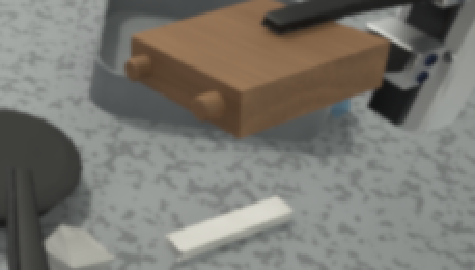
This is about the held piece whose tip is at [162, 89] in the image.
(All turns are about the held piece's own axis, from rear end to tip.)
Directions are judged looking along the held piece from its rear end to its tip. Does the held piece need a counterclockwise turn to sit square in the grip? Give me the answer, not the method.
Yes

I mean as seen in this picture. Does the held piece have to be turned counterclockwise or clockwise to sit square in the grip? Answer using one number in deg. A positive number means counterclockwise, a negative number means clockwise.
-11

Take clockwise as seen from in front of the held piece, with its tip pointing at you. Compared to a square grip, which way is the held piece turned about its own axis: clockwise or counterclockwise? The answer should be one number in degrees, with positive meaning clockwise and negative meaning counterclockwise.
-11

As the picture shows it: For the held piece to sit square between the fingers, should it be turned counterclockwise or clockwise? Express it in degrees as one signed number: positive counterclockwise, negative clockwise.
-11
